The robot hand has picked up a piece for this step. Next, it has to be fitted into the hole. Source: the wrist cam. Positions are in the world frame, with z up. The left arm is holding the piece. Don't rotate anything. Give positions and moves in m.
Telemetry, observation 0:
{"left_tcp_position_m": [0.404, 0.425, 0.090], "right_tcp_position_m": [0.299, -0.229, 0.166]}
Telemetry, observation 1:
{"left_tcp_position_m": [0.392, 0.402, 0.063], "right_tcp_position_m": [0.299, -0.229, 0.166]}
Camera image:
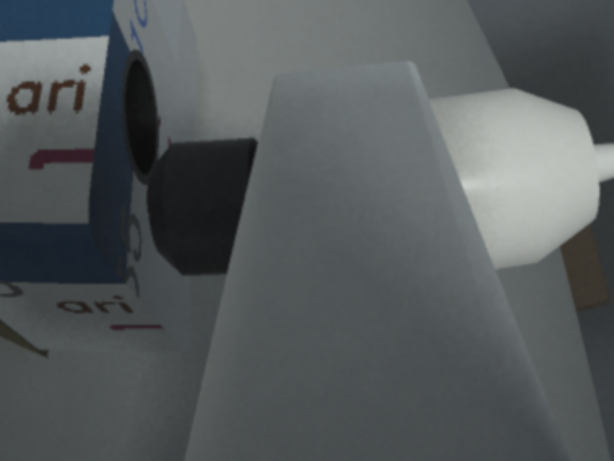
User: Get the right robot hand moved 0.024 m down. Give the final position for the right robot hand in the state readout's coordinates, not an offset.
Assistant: [0.299, -0.229, 0.142]
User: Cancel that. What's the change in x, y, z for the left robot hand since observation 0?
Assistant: [-0.012, -0.023, -0.027]
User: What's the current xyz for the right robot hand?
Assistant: [0.299, -0.229, 0.166]
